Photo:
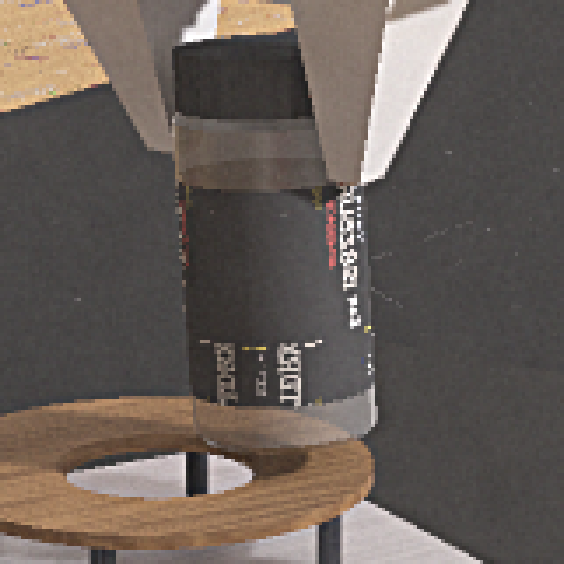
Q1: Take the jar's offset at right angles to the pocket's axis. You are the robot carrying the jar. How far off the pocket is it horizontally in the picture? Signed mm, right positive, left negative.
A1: +25.9 mm

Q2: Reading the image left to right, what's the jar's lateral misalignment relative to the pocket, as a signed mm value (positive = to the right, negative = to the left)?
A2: +25.9 mm

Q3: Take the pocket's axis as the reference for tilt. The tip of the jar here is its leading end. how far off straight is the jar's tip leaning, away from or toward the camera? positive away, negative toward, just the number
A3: -3°

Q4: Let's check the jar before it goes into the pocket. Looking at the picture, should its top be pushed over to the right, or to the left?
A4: Right

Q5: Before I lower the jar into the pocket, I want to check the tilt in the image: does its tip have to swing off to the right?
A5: No
